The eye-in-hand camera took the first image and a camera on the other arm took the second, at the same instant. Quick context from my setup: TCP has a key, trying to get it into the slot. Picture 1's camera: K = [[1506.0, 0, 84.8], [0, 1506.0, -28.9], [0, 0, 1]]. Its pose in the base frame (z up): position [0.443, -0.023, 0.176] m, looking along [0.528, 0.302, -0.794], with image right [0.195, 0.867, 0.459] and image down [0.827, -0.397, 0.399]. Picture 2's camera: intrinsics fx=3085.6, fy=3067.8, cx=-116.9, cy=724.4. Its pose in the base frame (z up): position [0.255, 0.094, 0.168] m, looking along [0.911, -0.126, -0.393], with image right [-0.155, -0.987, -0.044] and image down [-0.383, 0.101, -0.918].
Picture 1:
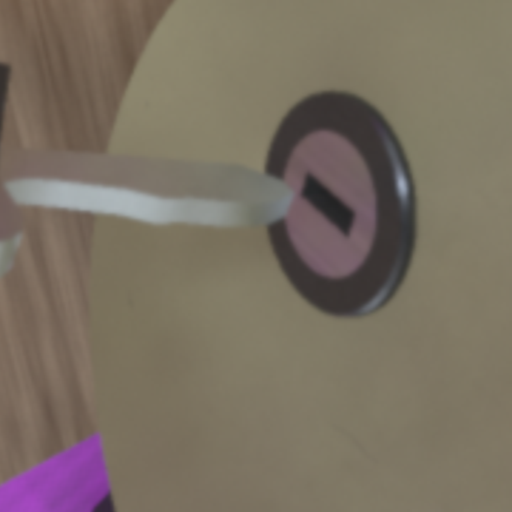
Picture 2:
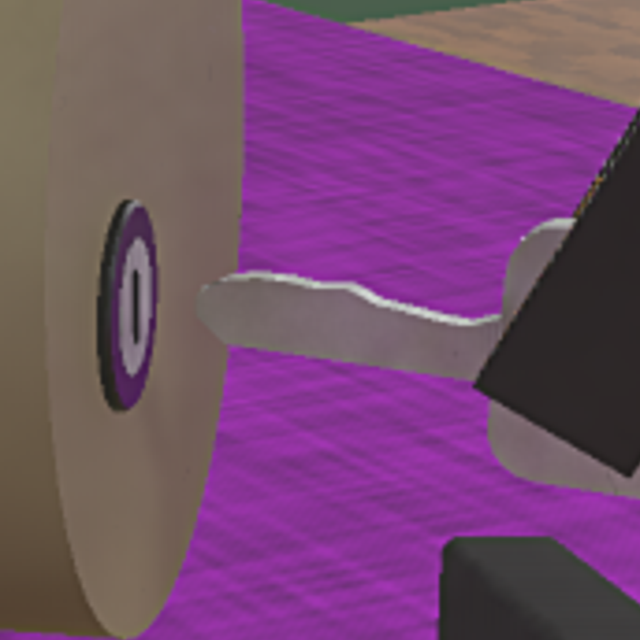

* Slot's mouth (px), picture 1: [327, 203]
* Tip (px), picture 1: [283, 198]
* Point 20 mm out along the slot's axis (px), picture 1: [139, 220]
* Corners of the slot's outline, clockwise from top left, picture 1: [307, 170], [356, 213], [348, 238], [300, 195]
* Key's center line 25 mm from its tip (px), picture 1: [25, 181]
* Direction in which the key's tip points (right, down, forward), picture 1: [0.88, 0.12, 0.47]
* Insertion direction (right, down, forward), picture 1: [0.86, 0.01, 0.50]
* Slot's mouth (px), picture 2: [135, 306]
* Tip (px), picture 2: [199, 300]
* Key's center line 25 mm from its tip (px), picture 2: [460, 338]
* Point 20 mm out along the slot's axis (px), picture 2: [343, 315]
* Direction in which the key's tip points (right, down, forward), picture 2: [-0.92, -0.19, 0.33]
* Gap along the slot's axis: 7 mm
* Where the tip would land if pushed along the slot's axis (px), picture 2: [130, 297]
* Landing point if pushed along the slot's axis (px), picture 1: [343, 193]
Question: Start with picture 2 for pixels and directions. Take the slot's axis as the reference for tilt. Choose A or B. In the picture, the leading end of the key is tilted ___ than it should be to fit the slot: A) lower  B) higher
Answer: B
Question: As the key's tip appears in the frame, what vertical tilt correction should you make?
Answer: Tip tilted down
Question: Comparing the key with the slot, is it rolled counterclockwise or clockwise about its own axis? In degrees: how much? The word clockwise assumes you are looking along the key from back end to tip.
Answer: 0 deg
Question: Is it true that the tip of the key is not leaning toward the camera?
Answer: Yes
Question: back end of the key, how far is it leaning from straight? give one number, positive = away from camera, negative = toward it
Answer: -4°
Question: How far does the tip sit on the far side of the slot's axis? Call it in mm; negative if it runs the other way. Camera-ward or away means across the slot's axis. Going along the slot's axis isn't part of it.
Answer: -2
